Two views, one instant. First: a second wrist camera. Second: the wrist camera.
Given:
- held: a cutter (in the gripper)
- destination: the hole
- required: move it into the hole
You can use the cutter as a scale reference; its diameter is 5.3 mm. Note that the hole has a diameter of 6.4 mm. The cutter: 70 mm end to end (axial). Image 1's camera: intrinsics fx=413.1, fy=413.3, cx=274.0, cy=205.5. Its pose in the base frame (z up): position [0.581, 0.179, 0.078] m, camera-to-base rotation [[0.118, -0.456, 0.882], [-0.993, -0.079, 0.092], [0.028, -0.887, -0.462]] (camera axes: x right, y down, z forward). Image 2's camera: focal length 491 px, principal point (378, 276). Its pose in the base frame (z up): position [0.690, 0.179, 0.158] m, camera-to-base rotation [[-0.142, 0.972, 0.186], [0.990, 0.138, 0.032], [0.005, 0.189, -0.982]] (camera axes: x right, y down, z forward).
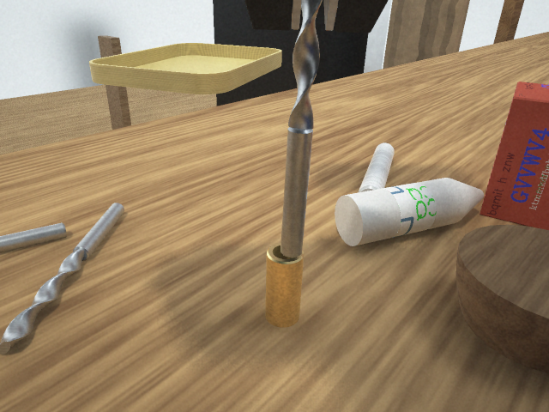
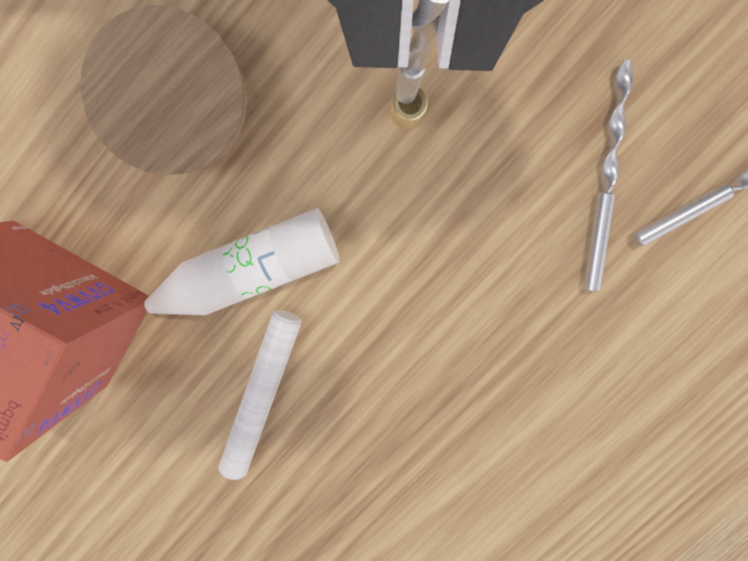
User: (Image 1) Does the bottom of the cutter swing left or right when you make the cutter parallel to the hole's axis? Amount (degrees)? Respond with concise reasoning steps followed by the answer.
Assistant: Bottom at (291, 252)
50 mm back along its center line: (308, 31)
If it were straight, that would be at (303, 31)
The difference has a component of 4.7 px right
At about 5.32 px/mm, that's 4.7 / 5.32 = 0.9 mm
Its tail end leans asin(0.9 / 50) = 1° that way, so its bottom points left
Final answer: right, 1°
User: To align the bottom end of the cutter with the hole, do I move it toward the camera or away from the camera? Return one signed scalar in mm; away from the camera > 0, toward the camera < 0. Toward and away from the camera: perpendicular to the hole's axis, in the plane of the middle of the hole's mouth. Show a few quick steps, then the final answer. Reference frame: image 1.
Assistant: Bottom at (291, 252), hole at (285, 251)
Gap along the axis ≈ 1.1 mm
Pushed straight in, it lands at (290, 256)
Its miss has a component of 4.3 px toward the camera
Scale that way ≈ 2.28 px/mm
Offset = 4.3 / 2.28 = 1.9 mm
Final answer: 1.9
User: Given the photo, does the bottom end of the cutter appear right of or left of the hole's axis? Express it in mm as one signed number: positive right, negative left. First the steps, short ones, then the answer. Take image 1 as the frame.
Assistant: Bottom at (291, 252), hole at (285, 251)
Gap along the axis ≈ 1.1 mm
Pushed straight in, it lands at (290, 256)
Its miss has a component of 5.7 px right
Scale that way ≈ 4.04 px/mm
Offset = 5.7 / 4.04 = 1.4 mm
Final answer: 1.4
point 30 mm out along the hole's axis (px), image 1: (290, 136)
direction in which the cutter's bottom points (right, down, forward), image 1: [-0.05, 0.88, 0.47]
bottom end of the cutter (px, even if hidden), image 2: (406, 93)
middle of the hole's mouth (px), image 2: (410, 102)
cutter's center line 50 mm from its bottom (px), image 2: (419, 37)
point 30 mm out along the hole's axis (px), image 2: (420, 79)
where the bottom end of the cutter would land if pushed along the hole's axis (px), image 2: (405, 94)
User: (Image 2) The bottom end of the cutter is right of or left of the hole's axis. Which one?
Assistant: left
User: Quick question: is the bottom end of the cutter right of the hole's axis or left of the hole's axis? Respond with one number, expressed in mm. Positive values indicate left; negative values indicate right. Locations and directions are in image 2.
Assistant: 1.3
